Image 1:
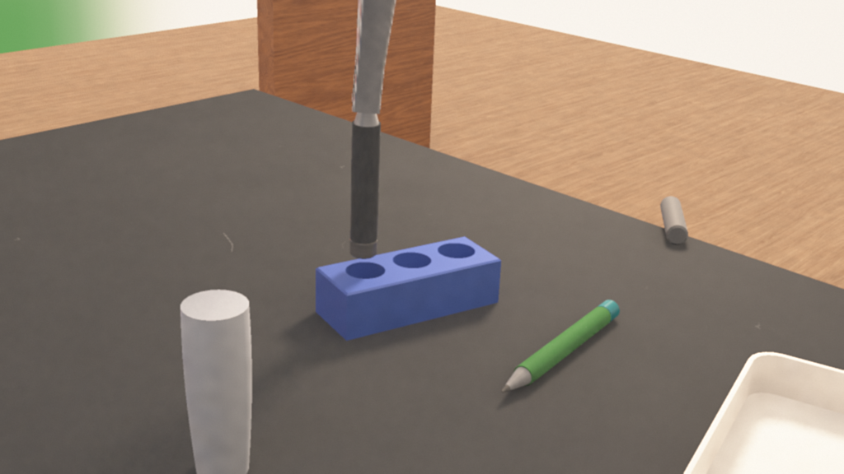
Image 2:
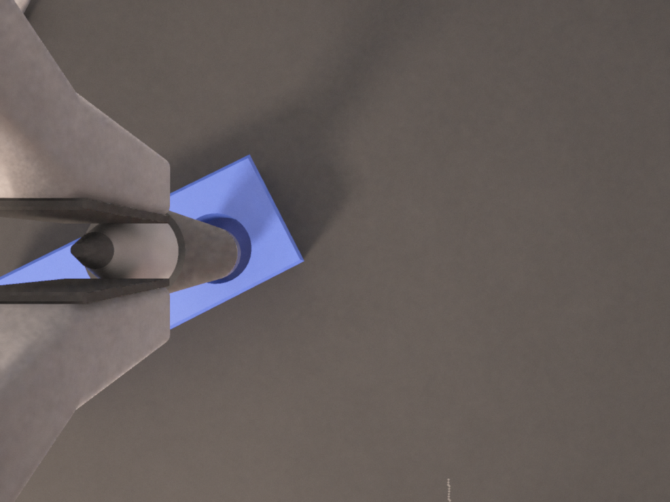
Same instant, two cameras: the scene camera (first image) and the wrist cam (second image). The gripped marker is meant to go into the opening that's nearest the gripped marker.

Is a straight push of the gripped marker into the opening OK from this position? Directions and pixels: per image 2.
Yes. It's lined up and straight, so slide it straight in.
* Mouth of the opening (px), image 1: (365, 270)
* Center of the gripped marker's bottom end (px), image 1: (363, 254)
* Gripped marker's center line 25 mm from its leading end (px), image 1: (364, 215)
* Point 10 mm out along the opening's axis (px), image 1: (365, 255)
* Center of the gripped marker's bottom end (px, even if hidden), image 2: (215, 253)
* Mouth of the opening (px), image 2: (215, 248)
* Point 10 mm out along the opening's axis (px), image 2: (211, 248)
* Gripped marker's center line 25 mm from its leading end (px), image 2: (200, 253)
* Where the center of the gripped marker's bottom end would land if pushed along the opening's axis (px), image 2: (219, 253)
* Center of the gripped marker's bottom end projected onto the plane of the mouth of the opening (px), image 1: (363, 269)
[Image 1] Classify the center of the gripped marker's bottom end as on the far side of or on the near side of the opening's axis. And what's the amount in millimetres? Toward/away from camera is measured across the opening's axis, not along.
1.6 mm to the far side
